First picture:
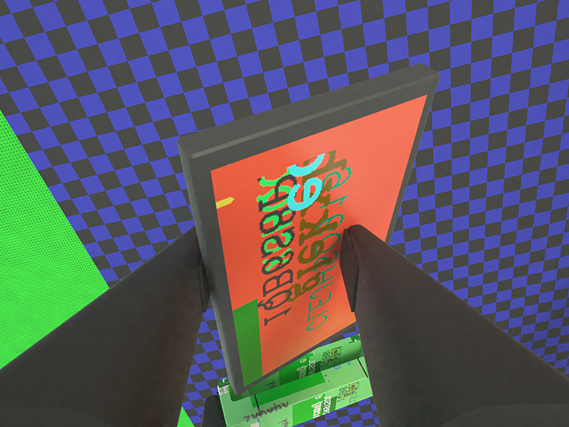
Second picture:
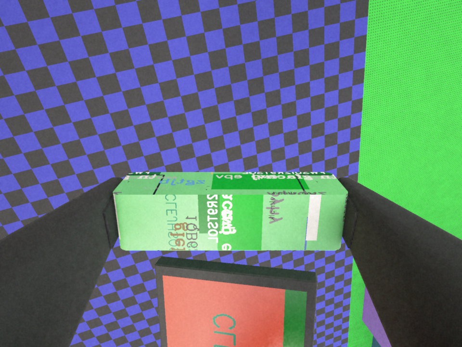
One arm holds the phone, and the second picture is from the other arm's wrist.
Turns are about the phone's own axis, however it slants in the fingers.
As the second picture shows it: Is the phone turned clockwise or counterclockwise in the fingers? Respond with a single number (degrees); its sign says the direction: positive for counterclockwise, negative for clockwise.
-31
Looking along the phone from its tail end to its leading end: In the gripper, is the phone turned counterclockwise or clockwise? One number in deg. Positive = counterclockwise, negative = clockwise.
31
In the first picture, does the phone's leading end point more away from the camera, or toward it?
Away
